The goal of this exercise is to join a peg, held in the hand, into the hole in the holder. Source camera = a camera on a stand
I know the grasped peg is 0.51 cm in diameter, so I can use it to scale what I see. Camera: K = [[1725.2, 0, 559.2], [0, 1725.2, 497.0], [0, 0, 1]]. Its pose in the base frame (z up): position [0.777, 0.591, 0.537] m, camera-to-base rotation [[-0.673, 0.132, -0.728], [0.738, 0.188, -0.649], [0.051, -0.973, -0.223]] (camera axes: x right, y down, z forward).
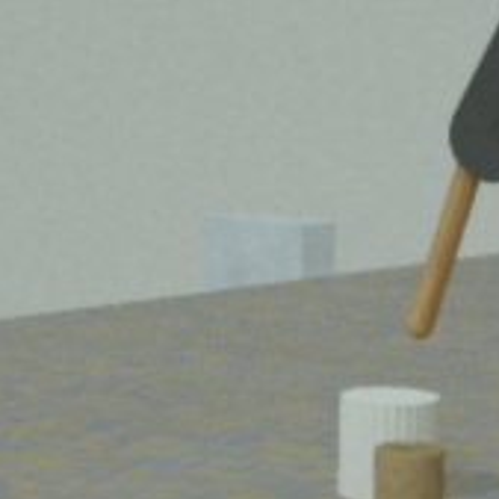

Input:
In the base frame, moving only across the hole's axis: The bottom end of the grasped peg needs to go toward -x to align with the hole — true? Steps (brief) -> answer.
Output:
Move to the right ≈ -0.5 mm, along [-0.73, 0.68, 0.00]
Move away from the viewer ≈ -1.5 mm, along [-0.68, -0.73, 0.00]
x: -0.5 × -0.73 + -1.5 × -0.68 = 1.4 mm
Answer: No
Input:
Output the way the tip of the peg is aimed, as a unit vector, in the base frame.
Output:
[0.18, -0.20, -0.96]
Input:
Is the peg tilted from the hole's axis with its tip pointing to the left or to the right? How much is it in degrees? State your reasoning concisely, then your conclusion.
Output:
Tip at x=416, y=338
30 mm back along its center line: x=465, y=182
If it were straight, that would be at x=421, y=174
The difference has a component of 44.2 px to the right
At about 5.5 px/mm, that's 44.2 / 5.5 = 8.0 mm
Its top leans asin(8.0 / 30) = 15° that way, so its tip points to the left
Answer: 15 deg left
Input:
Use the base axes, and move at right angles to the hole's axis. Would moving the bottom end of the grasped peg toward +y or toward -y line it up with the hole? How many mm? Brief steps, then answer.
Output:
Move to the right ≈ -0.5 mm, along [-0.73, 0.68, 0.00]
Move away from the viewer ≈ -1.5 mm, along [-0.68, -0.73, 0.00]
y: -0.5 × 0.68 + -1.5 × -0.73 = 0.8 mm
Answer: 0.8 mm +y
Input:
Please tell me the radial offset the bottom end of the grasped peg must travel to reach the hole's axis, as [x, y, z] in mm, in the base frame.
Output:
[1.4, 0.8, 0.0]
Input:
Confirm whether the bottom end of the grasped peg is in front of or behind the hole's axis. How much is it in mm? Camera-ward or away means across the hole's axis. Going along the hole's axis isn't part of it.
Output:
Can't tell exactly from this view: somewhere between 5.0 mm in front and 7.0 mm behind. A closer look or another angle would help.
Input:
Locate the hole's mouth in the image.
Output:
x=410, y=447
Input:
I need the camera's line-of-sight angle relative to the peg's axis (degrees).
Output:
81
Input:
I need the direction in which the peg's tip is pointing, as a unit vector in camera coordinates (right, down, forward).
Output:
[-0.32, 0.92, 0.22]
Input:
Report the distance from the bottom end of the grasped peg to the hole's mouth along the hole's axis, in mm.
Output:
20.5
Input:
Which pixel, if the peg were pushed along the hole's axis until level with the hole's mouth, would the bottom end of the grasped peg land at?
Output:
x=412, y=446
